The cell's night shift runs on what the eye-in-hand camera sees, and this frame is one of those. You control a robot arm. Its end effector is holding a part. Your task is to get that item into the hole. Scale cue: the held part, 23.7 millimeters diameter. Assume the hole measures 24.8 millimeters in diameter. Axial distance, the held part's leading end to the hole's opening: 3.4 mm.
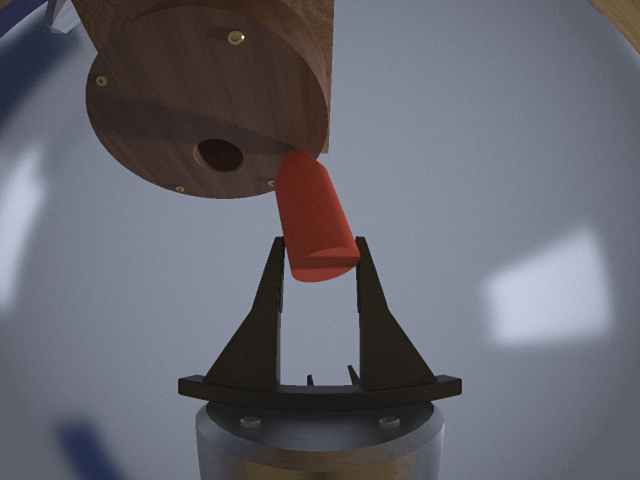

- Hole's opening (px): (218, 157)
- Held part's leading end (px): (295, 161)
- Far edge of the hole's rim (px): (218, 171)
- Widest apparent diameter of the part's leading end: 30 px
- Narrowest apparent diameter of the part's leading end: 22 px
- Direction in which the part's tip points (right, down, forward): [-0.24, -0.82, 0.52]
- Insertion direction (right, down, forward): [-0.01, -0.93, 0.37]
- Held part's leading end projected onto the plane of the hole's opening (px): (296, 155)
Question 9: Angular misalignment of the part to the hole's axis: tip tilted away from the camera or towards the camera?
Away
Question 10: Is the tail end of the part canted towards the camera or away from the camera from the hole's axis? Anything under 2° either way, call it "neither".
Towards
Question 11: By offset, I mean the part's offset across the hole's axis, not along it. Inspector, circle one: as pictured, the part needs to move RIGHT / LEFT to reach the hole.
Left
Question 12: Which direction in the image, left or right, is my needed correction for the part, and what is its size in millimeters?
Left, 37 mm
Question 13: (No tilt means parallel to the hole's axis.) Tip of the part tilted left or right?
Left
